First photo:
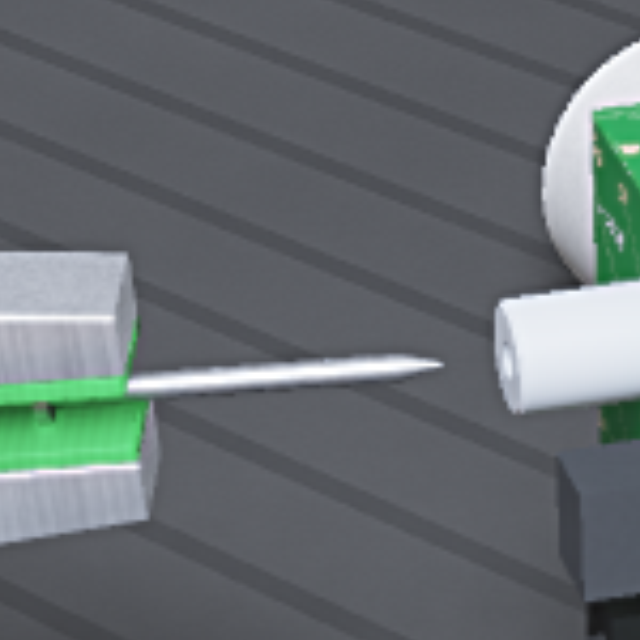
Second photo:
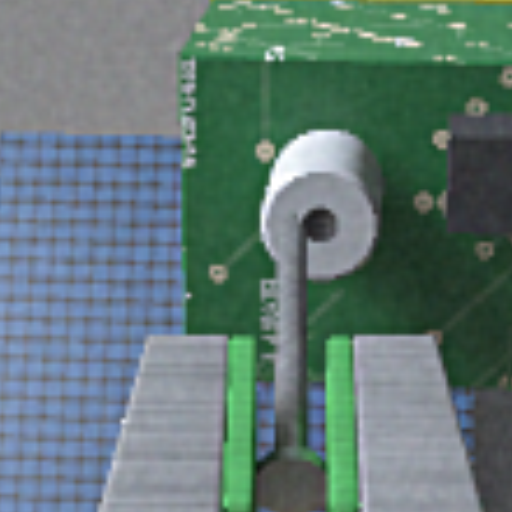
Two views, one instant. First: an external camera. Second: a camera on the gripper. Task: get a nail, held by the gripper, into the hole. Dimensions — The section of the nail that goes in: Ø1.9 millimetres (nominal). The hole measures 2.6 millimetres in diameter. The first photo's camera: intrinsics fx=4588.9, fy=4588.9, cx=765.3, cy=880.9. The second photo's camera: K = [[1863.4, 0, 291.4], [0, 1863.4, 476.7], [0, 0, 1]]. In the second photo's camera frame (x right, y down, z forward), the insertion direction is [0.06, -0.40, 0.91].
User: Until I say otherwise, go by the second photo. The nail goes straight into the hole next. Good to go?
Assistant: Not yet. Tilt the nail's rear end 7 degrees left and 15 degrees closer to the camera, pivoting on its leading end. Shift the nail 2.1 mm right and 2.1 mm farther from the camera. Then guide it straight in.
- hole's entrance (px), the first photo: [506, 359]
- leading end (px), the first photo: [441, 364]
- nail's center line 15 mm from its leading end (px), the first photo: [229, 380]
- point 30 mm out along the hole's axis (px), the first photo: [90, 419]
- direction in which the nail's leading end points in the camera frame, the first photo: [1.00, -0.07, -0.02]
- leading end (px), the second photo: [291, 210]
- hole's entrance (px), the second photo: [320, 225]
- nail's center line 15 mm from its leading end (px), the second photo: [291, 341]
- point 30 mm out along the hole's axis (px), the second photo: [292, 378]
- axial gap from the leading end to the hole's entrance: 5.3 mm
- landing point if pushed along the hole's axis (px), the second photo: [296, 189]
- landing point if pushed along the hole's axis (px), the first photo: [514, 353]
